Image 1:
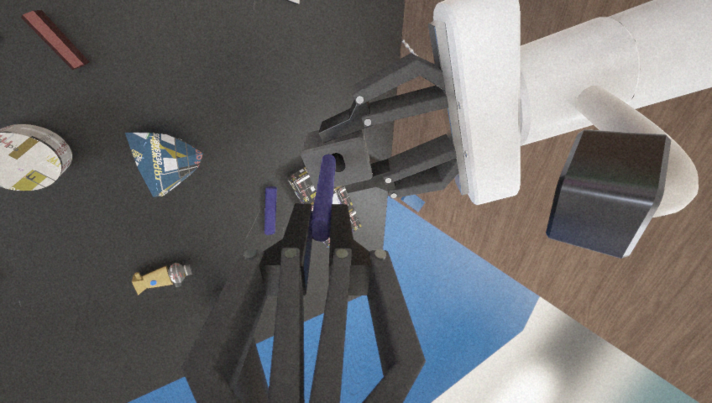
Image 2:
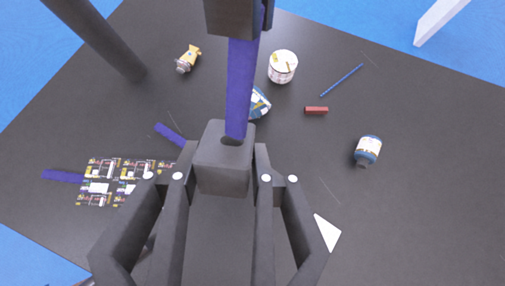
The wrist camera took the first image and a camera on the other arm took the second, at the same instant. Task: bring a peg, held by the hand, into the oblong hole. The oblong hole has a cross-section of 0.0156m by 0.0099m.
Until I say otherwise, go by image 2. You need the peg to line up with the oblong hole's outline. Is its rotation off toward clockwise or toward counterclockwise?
It's off toward clockwise.

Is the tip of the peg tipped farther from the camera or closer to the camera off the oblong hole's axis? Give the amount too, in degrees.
farther, 1°

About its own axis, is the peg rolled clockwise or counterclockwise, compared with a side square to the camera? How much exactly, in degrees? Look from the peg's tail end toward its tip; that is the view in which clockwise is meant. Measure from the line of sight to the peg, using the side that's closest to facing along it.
clockwise, 22°

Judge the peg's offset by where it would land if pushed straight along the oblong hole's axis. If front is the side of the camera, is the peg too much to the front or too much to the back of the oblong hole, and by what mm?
Too much to the back, 6 mm.

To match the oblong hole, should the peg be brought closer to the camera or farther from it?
Closer
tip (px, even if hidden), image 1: [328, 163]
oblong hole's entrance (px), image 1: [337, 162]
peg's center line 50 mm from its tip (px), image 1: [323, 203]
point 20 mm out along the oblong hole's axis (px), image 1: [337, 177]
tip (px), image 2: [235, 134]
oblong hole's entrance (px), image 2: [232, 140]
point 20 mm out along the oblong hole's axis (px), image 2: [232, 115]
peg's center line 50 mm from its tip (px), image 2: [242, 59]
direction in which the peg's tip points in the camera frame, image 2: [-0.13, 0.72, 0.68]
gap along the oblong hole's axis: 1 mm
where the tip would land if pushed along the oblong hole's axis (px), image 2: [235, 135]
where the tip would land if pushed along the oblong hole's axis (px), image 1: [328, 163]

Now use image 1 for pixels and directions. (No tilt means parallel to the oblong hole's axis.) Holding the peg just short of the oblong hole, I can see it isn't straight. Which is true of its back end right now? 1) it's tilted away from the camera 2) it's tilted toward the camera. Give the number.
2

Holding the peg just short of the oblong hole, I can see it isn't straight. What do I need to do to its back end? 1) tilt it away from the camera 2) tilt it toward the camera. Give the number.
1

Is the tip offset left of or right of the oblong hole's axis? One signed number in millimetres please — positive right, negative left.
-6
